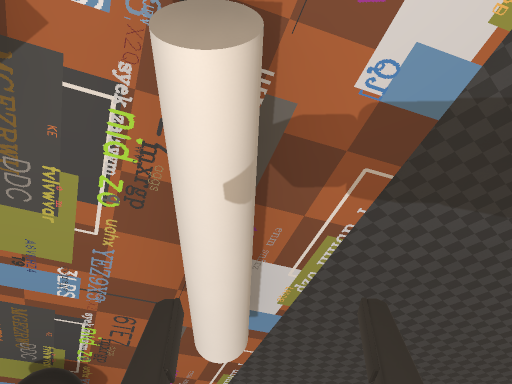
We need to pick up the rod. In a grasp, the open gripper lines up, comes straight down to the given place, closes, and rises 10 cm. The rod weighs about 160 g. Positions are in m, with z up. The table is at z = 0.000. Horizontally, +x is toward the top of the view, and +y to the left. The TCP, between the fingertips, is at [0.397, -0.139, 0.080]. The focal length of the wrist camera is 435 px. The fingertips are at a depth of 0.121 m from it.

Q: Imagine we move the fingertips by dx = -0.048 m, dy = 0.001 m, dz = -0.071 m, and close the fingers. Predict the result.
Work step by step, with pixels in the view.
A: Open fingertips: [212, 222] and [317, 222]
Their height above the table: 0.009 m
Way in: a finger hits the rod at [208, 270].
Answer: A finger hits the rod on the way in.

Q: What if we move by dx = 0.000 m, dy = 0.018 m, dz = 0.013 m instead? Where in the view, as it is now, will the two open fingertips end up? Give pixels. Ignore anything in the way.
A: [106, 348] and [296, 348]

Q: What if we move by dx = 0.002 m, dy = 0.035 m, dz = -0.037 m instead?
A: [92, 202] and [237, 201]

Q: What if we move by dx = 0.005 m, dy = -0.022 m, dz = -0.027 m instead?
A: [263, 221] and [421, 219]

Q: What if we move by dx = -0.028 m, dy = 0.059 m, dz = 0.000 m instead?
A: [11, 347] and [160, 347]
